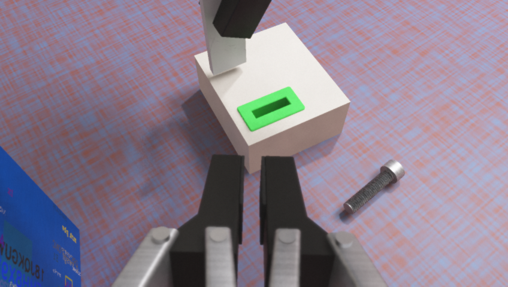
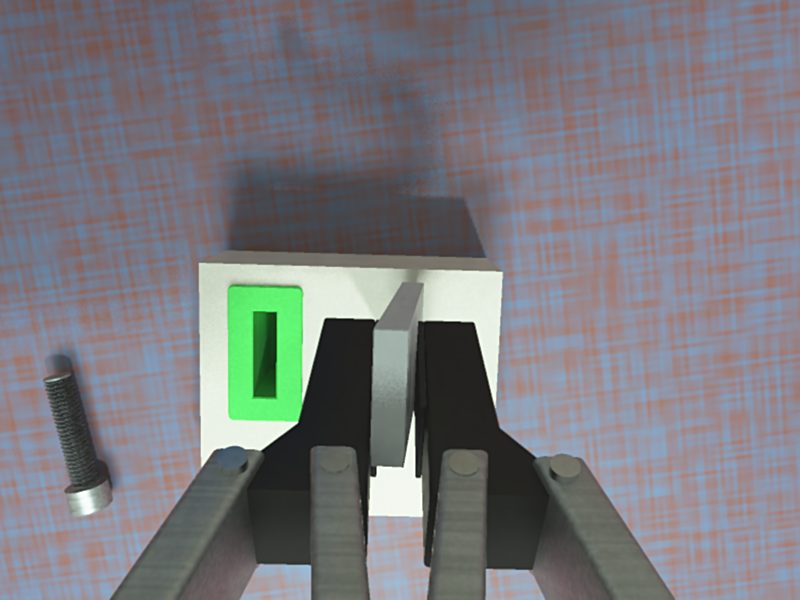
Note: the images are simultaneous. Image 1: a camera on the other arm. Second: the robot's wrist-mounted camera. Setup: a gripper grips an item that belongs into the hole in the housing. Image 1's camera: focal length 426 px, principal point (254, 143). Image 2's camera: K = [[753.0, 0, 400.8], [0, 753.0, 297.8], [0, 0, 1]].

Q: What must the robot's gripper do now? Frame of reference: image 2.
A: Swing the item's rear end 4 degrees right and 2 degrees down in the image, pivoting on its tip. Move the item 37.4 mm left and 8.2 mm down in the image. Then push it straight in.
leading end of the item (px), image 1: (228, 65)
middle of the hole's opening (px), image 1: (271, 107)
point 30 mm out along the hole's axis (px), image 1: (272, 71)
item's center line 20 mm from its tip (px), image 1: (226, 43)
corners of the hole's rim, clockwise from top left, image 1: (251, 110), (285, 96), (290, 103), (256, 118)
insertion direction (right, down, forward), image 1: [0.01, 0.55, 0.84]
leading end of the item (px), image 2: (411, 326)
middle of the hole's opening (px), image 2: (264, 355)
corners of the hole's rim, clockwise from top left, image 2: (252, 311), (276, 311), (276, 398), (252, 397)
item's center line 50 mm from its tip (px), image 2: (398, 369)
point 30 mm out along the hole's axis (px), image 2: (241, 387)
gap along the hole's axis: 4.0 mm
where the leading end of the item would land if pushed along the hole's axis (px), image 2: (411, 323)
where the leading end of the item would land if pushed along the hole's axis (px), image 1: (228, 70)
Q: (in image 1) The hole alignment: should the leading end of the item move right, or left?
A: right
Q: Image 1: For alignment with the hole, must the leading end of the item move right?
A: yes
